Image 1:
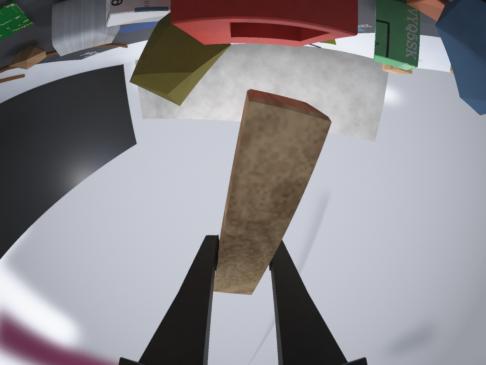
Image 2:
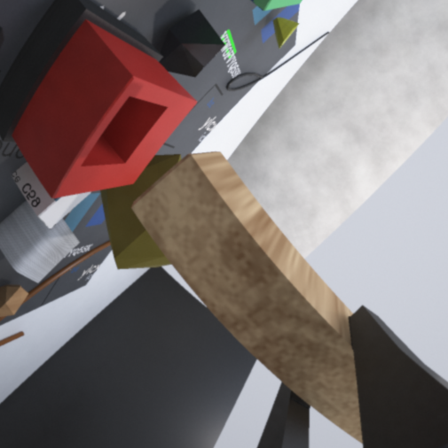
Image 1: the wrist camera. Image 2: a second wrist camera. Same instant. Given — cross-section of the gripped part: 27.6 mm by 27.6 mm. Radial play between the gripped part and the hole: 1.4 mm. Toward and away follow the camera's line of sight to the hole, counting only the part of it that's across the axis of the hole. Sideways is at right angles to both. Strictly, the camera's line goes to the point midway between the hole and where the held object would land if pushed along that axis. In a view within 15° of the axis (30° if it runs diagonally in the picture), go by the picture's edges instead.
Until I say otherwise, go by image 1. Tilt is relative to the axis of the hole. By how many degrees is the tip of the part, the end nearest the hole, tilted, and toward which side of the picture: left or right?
11° to the right

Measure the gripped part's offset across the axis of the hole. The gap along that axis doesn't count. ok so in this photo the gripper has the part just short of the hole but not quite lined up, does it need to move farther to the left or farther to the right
farther to the left

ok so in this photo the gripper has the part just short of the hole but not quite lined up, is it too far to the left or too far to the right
too far to the right

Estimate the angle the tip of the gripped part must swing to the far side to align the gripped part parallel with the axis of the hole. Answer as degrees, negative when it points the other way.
-2

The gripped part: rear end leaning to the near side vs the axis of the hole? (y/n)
yes

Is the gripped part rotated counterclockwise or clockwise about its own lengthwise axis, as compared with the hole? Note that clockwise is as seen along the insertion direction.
counterclockwise

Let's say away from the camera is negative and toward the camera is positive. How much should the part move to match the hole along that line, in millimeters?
-1.8 mm

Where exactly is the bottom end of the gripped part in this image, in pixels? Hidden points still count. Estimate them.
(285, 99)

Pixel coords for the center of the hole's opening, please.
(273, 32)

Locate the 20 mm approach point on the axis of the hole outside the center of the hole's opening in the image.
(271, 84)

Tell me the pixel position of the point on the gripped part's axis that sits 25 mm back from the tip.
(269, 158)

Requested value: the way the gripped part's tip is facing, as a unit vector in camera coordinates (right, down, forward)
[0.19, -0.82, -0.54]

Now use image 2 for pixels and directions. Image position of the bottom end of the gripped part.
(176, 174)

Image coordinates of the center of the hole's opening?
(126, 134)

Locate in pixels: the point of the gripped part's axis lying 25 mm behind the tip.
(220, 235)

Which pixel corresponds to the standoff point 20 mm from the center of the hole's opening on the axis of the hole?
(161, 173)

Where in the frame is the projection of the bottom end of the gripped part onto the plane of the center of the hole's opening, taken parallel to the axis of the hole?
(129, 123)

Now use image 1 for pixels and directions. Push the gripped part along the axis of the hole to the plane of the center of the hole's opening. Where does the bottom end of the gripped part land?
(288, 32)
